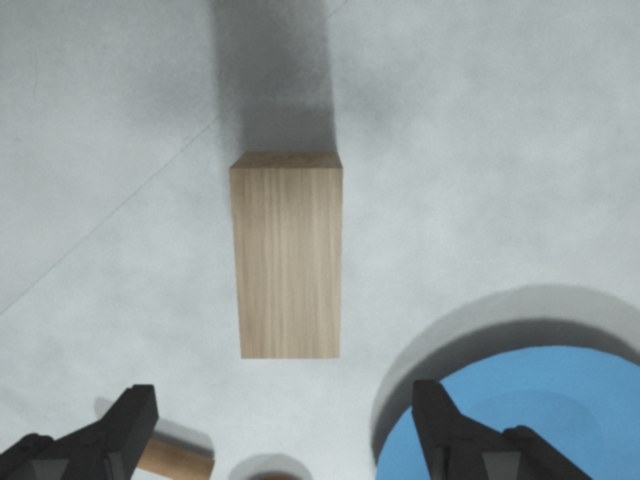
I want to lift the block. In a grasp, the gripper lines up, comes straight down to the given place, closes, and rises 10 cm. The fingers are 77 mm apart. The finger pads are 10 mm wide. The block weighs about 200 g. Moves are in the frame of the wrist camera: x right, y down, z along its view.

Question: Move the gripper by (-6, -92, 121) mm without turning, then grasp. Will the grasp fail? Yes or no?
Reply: No
